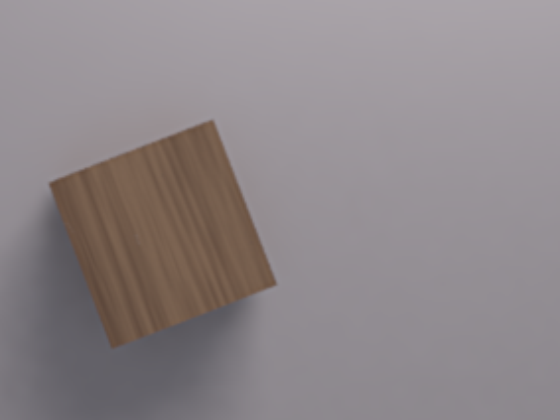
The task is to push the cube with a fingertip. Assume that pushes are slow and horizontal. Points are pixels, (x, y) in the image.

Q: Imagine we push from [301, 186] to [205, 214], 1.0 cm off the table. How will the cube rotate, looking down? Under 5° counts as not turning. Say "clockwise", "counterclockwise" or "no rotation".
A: no rotation

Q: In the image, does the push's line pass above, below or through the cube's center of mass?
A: Through it

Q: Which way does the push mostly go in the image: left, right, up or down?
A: left
